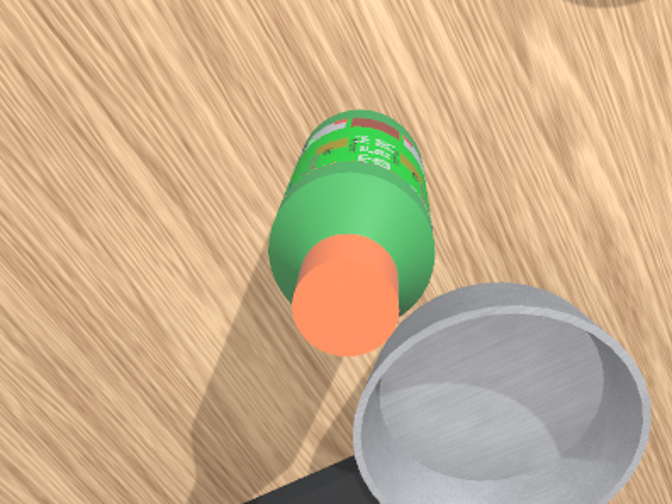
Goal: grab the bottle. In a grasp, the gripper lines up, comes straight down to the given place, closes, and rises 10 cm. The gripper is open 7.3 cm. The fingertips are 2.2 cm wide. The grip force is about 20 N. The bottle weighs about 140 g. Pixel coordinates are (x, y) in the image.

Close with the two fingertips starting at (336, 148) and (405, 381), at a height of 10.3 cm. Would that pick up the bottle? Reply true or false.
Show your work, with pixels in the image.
Way in: clear.
The fingers overlap it by 1.9 cm from their tips.
Width at the pads: 2.7 cm
Once gripped, the pads press on it head-on.
Weight: about 140 g
Center of mass: (356, 218), 0.6 cm horizontally from the middle of where it's gripped
The pads can hold that.
Answer: true
